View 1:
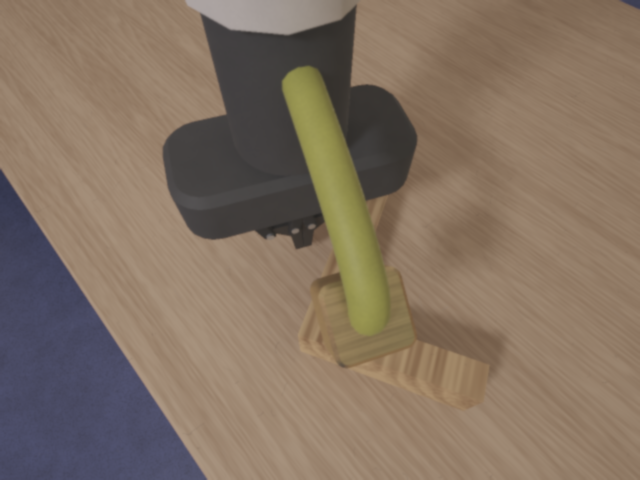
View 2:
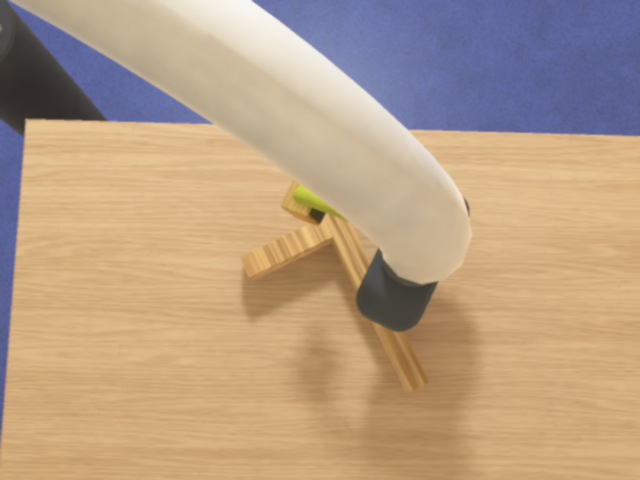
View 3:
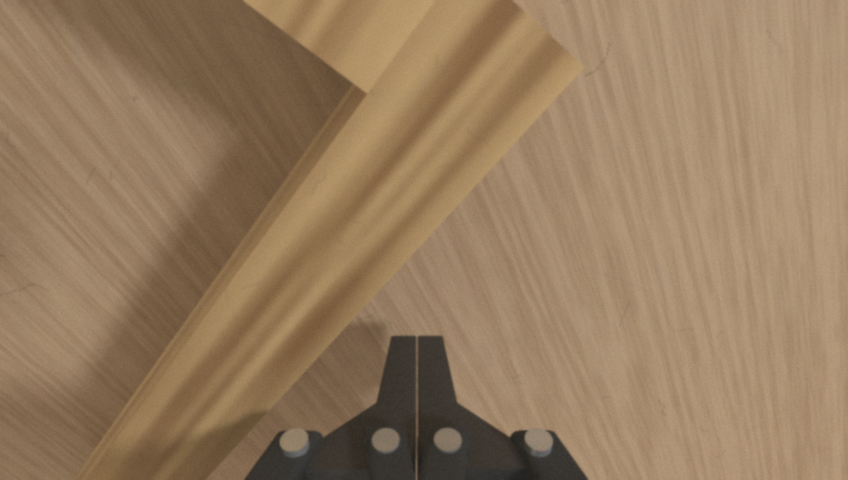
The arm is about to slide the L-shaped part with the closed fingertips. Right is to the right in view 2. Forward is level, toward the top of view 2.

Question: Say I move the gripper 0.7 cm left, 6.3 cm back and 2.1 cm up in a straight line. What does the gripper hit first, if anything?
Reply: The L-shaped part
